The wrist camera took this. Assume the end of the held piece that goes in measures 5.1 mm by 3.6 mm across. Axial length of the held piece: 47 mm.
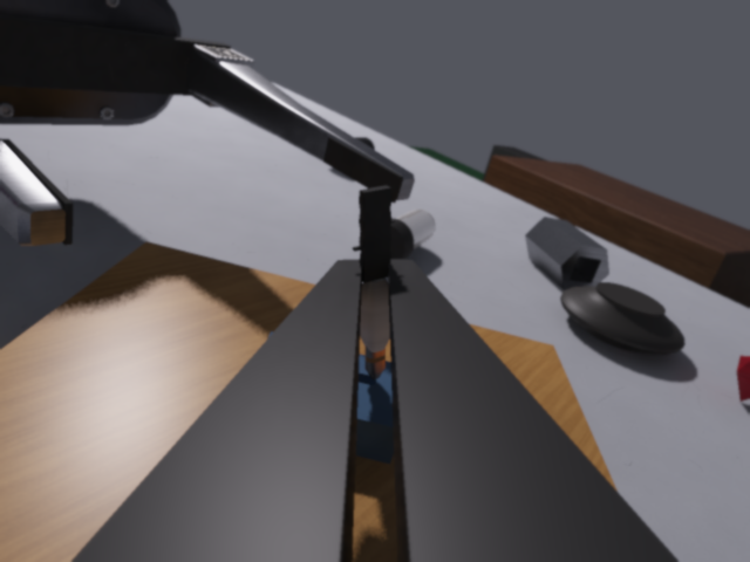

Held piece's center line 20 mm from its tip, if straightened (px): (396, 305)

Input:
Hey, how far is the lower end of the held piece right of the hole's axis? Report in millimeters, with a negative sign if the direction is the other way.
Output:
2.2

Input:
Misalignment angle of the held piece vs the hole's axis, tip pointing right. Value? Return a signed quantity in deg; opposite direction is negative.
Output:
13.4
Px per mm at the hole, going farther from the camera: 2.2

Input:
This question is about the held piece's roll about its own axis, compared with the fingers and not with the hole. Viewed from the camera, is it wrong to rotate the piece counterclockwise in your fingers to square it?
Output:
Yes

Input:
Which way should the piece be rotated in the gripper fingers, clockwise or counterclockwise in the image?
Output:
Clockwise
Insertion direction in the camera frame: [-0.24, 0.89, 0.39]
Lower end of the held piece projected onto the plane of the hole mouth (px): (374, 380)

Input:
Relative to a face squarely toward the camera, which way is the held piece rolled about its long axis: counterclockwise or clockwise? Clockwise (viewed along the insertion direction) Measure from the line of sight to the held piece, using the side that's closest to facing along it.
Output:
Counterclockwise
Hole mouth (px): (365, 379)

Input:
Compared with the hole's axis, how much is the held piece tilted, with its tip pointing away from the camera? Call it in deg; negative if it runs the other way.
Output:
4.3

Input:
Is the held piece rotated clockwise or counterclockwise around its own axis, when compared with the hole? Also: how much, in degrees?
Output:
35.2 deg counterclockwise

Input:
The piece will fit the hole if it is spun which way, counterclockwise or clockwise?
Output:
clockwise
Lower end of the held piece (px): (375, 377)
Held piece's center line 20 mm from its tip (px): (375, 304)

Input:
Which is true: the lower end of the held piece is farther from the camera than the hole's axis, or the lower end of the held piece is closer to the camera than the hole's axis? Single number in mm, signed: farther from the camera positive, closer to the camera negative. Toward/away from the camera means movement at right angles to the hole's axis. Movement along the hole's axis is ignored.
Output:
0.4
